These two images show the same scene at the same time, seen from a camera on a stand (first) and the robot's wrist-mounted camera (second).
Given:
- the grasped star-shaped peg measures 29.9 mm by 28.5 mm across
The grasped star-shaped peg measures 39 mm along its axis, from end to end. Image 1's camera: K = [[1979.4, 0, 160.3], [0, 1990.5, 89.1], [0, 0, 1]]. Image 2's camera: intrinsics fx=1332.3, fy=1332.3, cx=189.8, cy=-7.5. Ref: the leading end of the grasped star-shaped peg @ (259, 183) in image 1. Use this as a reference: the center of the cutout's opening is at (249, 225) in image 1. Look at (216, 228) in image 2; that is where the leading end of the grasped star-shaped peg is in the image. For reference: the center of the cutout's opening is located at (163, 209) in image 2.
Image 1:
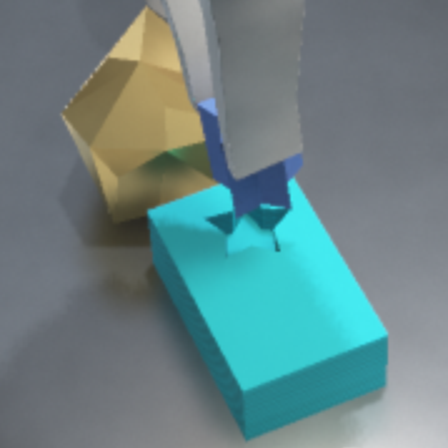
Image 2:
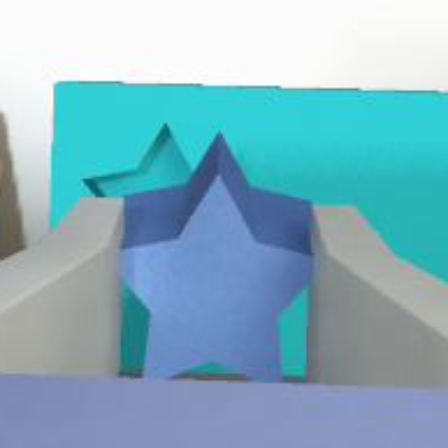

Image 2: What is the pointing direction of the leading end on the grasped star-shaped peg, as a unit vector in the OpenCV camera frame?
[0.03, -0.04, 1.00]
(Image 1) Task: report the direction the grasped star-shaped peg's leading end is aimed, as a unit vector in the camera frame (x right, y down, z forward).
[0.16, 0.64, 0.75]
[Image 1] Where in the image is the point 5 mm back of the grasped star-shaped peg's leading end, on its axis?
(258, 174)
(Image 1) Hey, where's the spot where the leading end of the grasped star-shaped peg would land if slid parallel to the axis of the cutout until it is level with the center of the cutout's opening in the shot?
(262, 244)
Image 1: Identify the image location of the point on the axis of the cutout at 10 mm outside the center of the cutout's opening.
(248, 206)
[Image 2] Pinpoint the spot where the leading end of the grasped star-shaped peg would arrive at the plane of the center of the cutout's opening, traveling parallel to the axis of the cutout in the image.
(215, 206)
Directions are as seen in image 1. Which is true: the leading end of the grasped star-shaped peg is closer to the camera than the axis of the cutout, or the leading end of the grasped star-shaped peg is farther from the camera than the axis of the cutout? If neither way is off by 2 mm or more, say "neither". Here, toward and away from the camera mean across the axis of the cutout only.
closer
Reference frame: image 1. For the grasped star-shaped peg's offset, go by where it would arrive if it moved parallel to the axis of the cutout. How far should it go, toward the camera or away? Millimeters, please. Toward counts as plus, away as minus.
-8.7 mm
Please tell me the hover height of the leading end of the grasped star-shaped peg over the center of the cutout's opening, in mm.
32.5
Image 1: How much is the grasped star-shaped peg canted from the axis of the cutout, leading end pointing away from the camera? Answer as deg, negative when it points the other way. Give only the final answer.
1.6
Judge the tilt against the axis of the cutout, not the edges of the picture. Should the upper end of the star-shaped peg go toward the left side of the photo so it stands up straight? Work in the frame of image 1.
No
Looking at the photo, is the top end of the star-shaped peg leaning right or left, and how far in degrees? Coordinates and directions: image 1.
Left, 5.3°
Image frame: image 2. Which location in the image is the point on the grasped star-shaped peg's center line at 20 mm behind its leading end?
(215, 258)
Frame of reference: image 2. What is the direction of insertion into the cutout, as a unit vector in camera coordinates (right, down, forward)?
[0.01, 0.05, 1.00]
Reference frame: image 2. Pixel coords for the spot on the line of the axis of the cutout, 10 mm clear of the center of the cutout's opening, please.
(161, 215)
